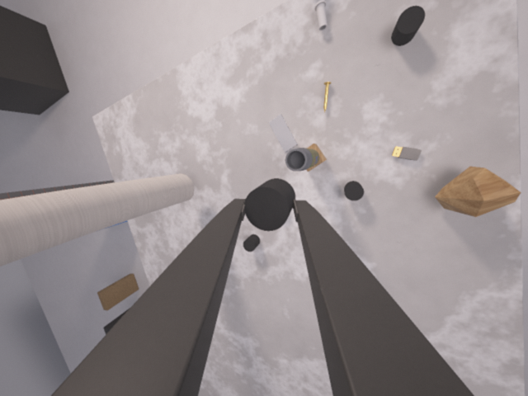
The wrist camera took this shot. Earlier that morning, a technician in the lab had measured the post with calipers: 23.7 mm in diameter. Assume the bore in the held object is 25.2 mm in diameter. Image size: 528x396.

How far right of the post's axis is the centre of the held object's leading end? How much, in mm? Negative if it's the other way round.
+2.0
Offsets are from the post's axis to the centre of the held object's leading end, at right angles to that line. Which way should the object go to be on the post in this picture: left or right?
left
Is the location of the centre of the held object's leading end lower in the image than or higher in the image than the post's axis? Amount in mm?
Lower, 24.5 mm
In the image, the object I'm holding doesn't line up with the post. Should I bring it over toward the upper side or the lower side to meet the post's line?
upper
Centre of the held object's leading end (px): (277, 196)
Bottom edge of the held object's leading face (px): (277, 214)
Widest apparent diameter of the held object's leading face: 38 px
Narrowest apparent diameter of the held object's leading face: 35 px
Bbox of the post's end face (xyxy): [285, 149, 306, 170]
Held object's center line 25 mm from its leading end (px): (267, 207)
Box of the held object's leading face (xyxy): [259, 178, 295, 214]
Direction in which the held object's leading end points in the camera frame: [0.29, -0.27, 0.92]
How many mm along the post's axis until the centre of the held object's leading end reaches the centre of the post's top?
Hard to tell when looking along the axis: about 63 to 84 mm. A side view would help.
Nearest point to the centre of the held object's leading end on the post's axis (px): (274, 163)
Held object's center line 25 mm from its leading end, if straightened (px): (264, 205)
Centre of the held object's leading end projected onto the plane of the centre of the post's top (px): (296, 183)
